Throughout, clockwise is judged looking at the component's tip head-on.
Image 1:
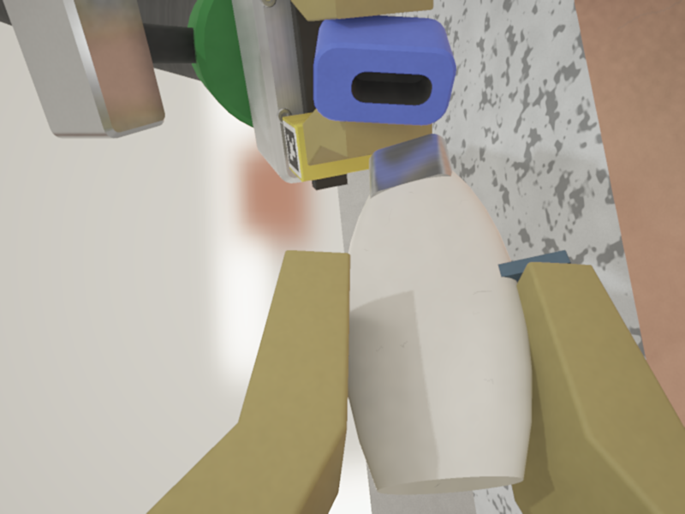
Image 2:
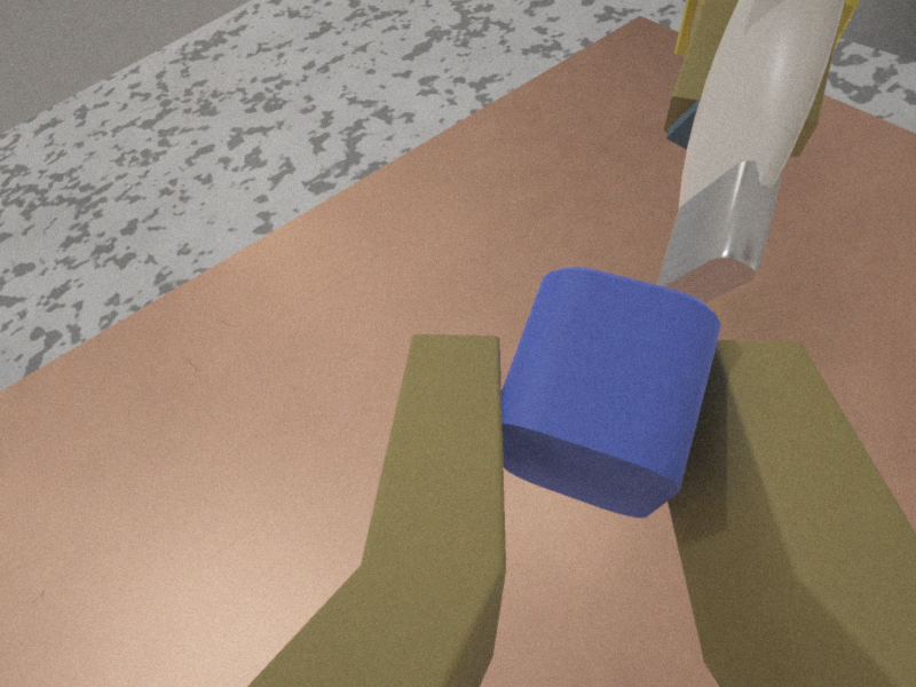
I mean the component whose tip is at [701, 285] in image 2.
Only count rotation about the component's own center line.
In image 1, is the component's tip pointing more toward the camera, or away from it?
Away

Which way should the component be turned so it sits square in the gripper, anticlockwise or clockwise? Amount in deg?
24° anticlockwise
